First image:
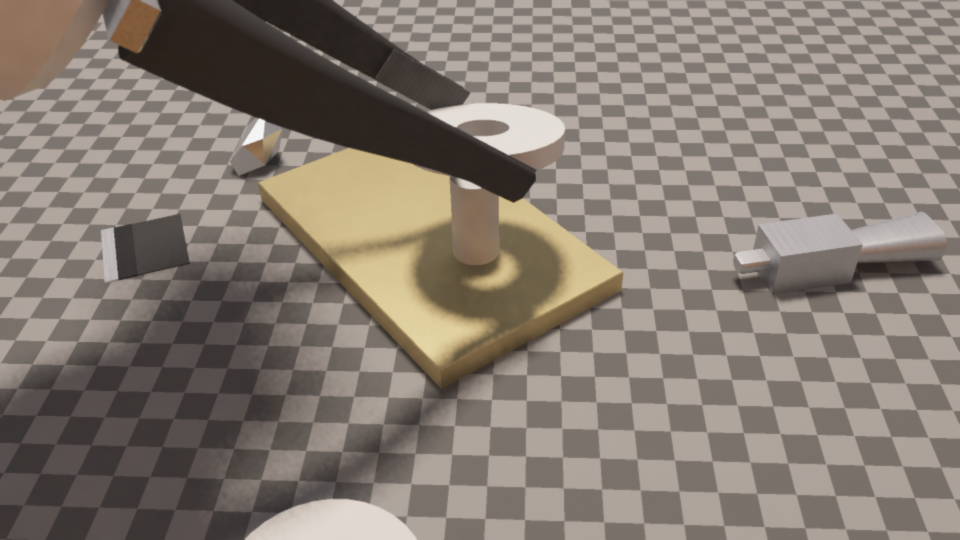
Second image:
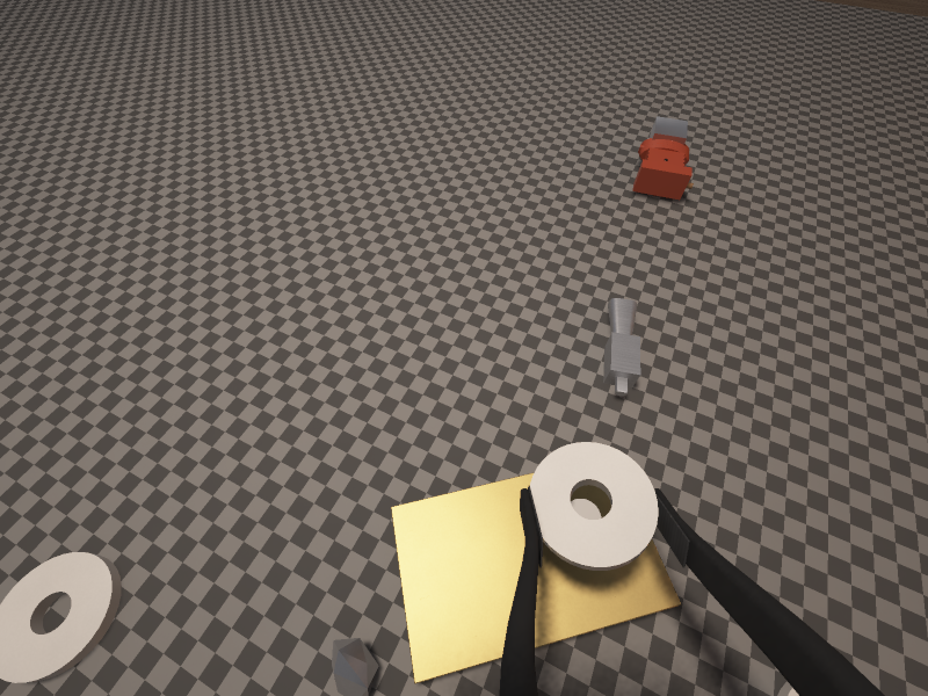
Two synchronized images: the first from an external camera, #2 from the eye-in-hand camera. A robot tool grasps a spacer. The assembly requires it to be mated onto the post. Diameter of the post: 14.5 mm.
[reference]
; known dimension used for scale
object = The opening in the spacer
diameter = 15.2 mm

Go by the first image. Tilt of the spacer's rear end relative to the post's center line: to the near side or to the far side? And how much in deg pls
12° to the far side

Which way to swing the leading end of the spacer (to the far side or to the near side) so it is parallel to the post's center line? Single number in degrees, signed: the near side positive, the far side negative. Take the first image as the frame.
-12
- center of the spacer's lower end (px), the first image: [483, 148]
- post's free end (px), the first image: [473, 174]
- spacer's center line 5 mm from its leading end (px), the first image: [483, 131]
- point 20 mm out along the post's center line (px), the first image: [472, 115]
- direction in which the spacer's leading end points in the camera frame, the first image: [0.01, 0.89, 0.46]
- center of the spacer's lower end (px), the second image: [590, 504]
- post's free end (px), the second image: [583, 517]
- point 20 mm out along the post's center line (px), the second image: [596, 504]
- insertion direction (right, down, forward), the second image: [0.00, 0.55, 0.83]
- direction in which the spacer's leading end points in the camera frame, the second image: [0.20, 0.61, 0.77]
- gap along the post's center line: 9.0 mm
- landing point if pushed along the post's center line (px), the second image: [584, 510]
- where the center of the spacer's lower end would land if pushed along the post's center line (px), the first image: [484, 174]

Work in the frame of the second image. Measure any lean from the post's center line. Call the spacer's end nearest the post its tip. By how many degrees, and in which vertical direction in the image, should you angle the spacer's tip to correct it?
5° up

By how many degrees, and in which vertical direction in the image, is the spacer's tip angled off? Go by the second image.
5° down
